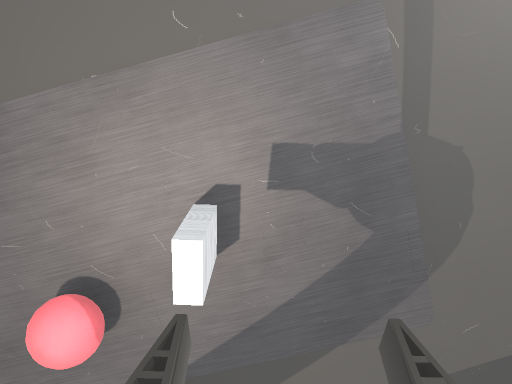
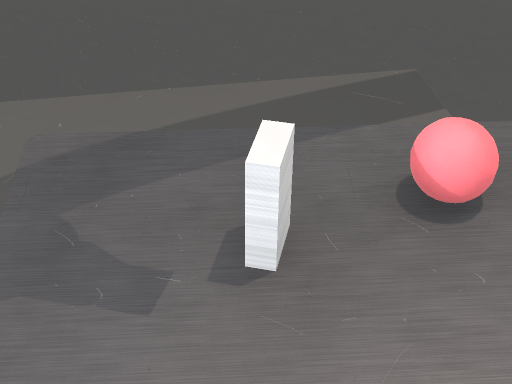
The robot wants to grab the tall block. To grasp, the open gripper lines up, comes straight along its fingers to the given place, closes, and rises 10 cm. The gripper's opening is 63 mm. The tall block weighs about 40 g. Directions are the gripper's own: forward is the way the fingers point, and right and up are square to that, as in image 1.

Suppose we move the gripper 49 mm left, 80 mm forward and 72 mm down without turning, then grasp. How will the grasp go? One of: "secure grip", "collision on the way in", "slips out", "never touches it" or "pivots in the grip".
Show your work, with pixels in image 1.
Open fingertips: [141, 285] and [243, 287]
Their height above the table: 47 mm
Way in: clear.
The fingers overlap it by 19 mm from their tips.
Width at the pads: 16 mm
Once gripped, the pads press on it head-on.
Weight: about 40 g
Center of mass: [197, 248]
The pads can hold that.
Answer: secure grip

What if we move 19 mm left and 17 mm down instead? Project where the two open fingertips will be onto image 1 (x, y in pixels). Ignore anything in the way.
[139, 357] and [318, 361]

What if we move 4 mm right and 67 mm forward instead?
[221, 207] and [353, 209]

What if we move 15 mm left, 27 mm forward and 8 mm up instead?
[159, 251] and [327, 254]

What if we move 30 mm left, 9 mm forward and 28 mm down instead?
[122, 353] and [284, 356]

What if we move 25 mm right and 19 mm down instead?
[265, 363] and [443, 367]

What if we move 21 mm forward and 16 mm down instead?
[201, 308] and [360, 311]

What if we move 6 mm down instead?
[191, 340] and [379, 344]

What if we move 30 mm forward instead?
[202, 262] and [362, 266]
